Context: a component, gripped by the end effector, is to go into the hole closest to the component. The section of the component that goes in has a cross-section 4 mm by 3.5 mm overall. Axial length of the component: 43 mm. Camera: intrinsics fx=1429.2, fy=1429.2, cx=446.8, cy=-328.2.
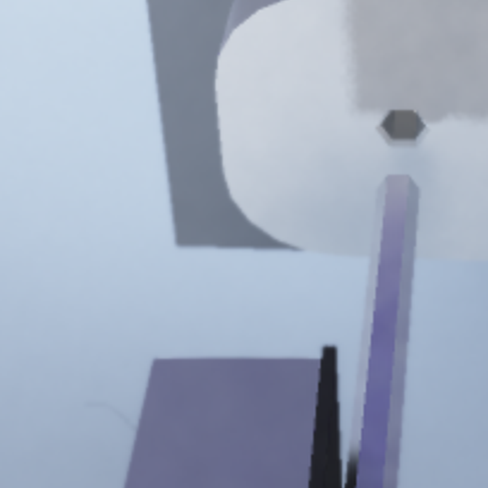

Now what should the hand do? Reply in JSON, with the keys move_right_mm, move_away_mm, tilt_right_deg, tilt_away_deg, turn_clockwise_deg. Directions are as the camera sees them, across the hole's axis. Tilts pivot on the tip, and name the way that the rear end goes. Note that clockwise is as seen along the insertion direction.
{"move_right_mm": -0.1, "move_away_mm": 0.0, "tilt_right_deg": 0, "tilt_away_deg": 0, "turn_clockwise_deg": 0}
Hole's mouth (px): (403, 128)
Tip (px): (398, 186)
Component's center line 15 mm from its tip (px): (386, 324)
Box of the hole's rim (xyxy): [381, 113, 424, 143]
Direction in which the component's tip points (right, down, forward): [0.04, -0.46, 0.89]
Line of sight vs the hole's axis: 45 deg
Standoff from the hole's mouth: 7 mm
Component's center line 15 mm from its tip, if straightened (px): (386, 324)
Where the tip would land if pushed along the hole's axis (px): (403, 128)
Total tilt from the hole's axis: 0 deg
